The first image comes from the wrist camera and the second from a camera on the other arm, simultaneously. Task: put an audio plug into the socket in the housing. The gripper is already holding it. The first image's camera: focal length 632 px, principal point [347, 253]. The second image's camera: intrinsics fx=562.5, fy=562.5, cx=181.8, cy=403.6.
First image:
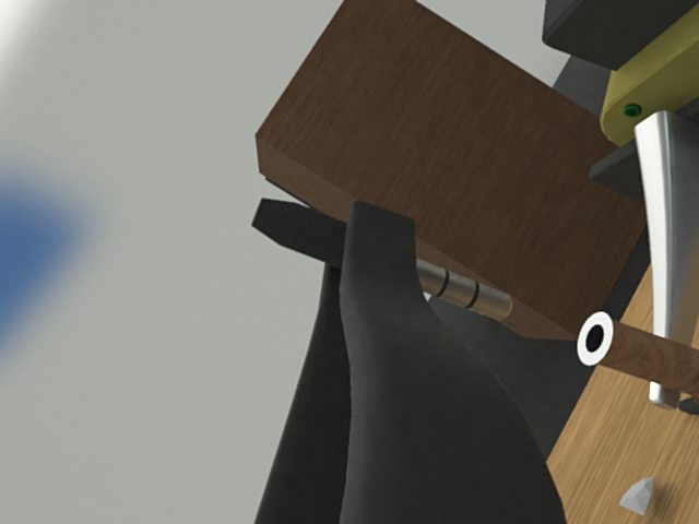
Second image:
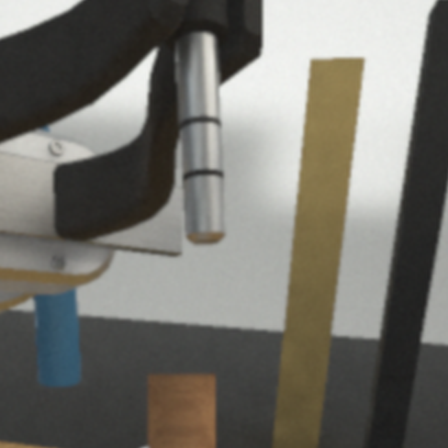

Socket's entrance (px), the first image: [594, 338]
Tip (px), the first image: [506, 308]
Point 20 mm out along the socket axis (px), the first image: [516, 311]
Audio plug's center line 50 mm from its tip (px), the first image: [301, 229]
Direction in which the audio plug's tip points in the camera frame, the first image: [0.91, 0.35, 0.21]
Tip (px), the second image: [206, 242]
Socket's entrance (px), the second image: [181, 374]
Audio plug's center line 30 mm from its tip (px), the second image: [196, 38]
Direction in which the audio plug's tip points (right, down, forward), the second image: [0.05, 1.00, 0.08]
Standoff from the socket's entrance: 2.04 cm
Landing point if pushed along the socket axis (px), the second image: [206, 374]
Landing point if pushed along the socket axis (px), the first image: [584, 335]

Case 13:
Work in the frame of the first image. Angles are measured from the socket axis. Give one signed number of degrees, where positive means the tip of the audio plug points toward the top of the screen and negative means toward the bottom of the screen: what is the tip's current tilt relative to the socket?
-2

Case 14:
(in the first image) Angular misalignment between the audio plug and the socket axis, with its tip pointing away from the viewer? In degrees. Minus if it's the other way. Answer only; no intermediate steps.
2

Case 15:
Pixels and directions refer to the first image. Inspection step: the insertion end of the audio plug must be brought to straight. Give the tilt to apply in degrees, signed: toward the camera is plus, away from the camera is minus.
2°

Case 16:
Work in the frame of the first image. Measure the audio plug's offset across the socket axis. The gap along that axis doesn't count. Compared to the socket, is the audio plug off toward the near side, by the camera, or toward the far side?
Toward the far side, 4.2 mm.

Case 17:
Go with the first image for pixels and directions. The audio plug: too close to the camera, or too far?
Too far

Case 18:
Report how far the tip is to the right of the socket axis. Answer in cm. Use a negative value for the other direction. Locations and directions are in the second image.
0.40

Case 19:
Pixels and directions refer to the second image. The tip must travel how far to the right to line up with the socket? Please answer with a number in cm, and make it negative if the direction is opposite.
-0.40

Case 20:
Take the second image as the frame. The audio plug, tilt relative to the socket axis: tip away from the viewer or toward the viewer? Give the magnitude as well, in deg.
Away, 2°
